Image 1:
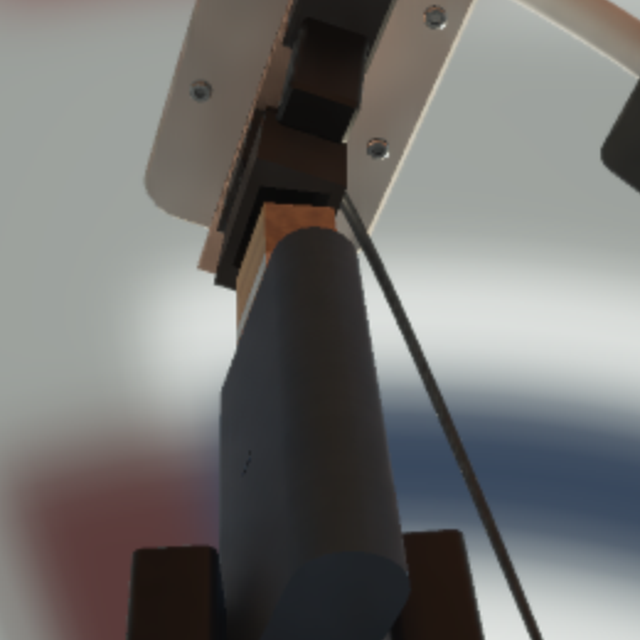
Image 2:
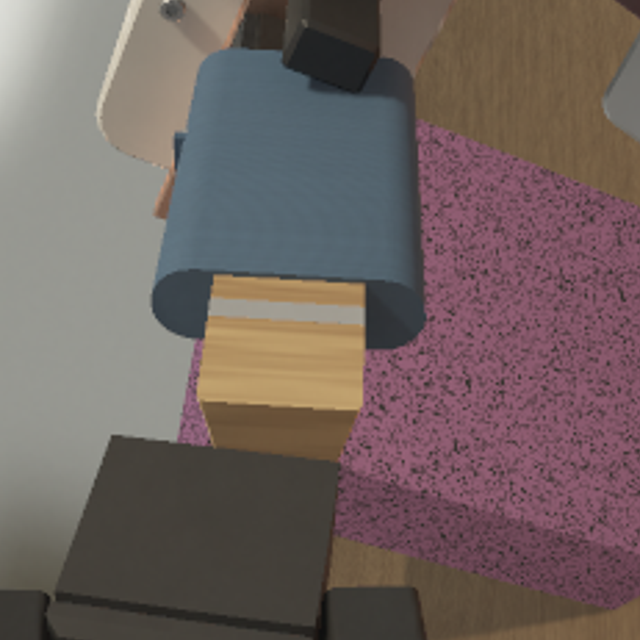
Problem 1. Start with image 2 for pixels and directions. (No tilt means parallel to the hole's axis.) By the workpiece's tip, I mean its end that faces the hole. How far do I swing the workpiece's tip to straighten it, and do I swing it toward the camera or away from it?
6°, toward the camera
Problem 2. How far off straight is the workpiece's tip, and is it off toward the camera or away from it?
6°, away from the camera
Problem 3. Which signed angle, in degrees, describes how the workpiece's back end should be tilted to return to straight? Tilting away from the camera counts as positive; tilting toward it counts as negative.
+6°
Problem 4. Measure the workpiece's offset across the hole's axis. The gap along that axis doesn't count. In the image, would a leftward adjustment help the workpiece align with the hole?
Yes
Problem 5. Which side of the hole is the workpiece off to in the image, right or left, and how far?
Right, 4 mm
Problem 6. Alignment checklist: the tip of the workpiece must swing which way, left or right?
left
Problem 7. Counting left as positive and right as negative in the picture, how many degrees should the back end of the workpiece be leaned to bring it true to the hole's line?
-5°
